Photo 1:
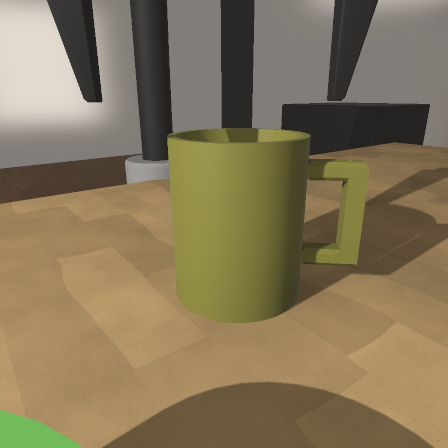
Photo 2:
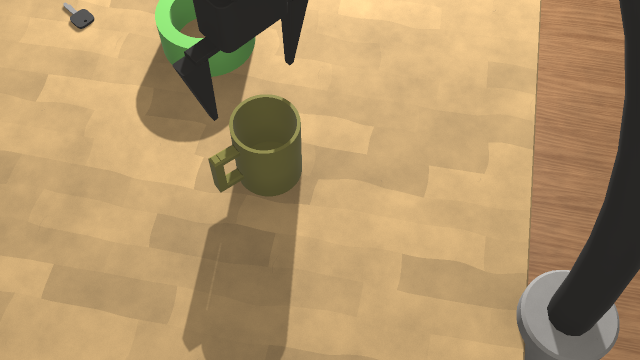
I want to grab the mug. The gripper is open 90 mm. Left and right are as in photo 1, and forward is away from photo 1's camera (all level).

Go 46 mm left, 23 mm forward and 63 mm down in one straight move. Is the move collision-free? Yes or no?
No
